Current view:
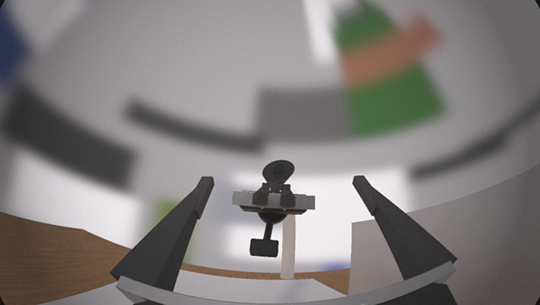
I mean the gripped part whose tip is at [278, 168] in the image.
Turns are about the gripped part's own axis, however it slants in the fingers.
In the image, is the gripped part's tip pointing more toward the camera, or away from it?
Toward
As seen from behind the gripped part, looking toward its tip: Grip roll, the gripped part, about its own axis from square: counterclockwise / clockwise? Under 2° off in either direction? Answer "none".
Clockwise
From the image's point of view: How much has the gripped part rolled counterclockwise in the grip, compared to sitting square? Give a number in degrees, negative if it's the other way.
20
